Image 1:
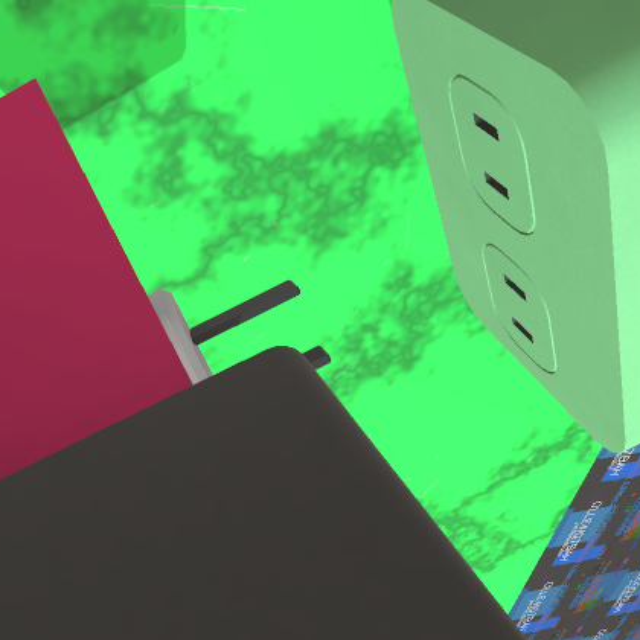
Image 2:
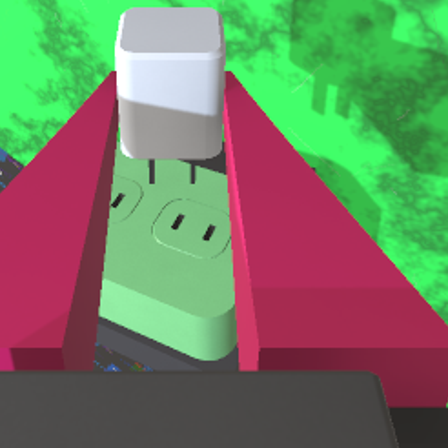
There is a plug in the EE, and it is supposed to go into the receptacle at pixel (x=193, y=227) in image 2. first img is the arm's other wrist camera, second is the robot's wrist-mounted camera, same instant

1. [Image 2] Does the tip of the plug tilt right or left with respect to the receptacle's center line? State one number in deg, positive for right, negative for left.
-2
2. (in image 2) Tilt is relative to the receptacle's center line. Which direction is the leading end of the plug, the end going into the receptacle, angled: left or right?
left
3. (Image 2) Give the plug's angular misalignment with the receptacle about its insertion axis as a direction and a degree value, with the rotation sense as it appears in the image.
anticlockwise 26 deg
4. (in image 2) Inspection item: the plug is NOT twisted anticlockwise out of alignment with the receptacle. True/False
False
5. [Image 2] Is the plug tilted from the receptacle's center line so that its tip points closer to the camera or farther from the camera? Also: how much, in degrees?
closer, 1°
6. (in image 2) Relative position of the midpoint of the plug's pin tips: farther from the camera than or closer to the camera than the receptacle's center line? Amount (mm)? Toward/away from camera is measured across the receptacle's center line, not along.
closer, 15.6 mm
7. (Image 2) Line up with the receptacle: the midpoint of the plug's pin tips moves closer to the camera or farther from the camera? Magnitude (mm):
farther, 15.6 mm
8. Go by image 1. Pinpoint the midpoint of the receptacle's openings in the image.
(491, 156)
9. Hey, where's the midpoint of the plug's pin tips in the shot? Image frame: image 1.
(311, 319)
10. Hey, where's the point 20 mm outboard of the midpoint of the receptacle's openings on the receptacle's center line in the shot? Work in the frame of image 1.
(386, 215)
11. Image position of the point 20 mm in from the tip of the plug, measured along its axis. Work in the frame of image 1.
(202, 373)
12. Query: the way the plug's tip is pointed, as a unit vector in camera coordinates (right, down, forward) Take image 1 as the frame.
[0.89, -0.43, -0.15]
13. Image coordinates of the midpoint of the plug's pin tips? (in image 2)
(172, 177)
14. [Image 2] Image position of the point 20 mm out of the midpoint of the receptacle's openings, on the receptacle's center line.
(191, 188)
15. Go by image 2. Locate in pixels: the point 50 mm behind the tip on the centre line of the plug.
(171, 43)
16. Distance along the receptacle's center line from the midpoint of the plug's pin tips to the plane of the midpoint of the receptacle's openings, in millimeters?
41.4 mm
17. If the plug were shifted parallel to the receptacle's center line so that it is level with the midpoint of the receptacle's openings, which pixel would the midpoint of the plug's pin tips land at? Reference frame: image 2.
(178, 264)
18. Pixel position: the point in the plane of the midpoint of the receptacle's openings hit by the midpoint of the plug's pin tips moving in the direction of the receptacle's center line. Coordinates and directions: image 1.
(547, 190)
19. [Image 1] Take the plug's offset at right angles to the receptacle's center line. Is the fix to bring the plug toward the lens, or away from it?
Away from the lens, 13.8 mm.
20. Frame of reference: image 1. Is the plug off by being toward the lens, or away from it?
Toward the lens, 13.8 mm.
